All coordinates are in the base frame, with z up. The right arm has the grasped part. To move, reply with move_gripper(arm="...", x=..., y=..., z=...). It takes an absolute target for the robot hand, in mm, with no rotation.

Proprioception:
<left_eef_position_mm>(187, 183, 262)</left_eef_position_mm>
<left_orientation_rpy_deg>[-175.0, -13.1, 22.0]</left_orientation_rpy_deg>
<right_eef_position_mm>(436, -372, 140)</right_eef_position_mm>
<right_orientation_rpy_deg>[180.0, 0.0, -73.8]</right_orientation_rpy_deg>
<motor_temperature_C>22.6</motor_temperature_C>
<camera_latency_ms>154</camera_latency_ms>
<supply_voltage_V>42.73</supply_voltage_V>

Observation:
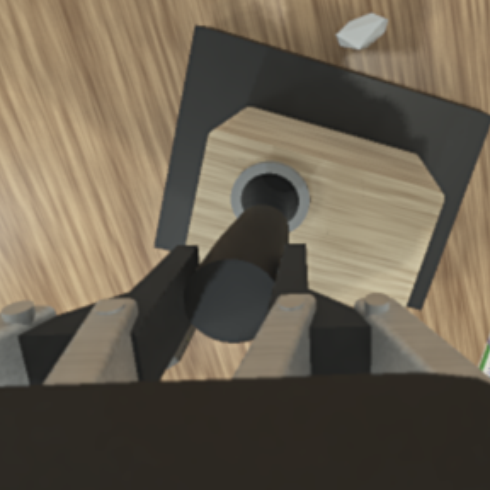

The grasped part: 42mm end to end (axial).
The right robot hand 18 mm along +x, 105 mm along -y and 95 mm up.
move_gripper(arm="right", x=454, y=-477, z=235)
